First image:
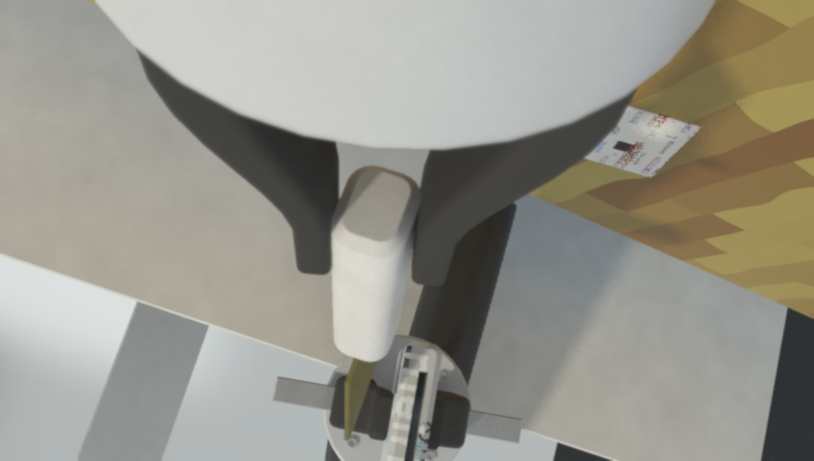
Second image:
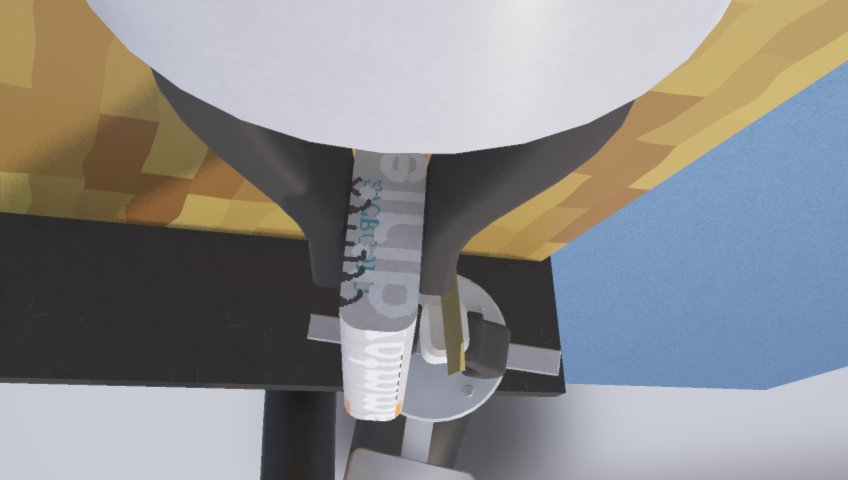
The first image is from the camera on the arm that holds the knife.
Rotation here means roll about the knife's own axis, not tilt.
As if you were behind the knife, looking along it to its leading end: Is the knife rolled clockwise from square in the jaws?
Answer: Yes
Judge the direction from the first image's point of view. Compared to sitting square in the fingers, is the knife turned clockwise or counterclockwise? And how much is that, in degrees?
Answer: 14 deg clockwise
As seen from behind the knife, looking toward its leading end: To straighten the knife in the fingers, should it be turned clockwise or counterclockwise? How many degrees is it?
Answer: 14 deg counterclockwise
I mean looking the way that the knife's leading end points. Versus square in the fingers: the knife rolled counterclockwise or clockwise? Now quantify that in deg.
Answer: 14 deg clockwise
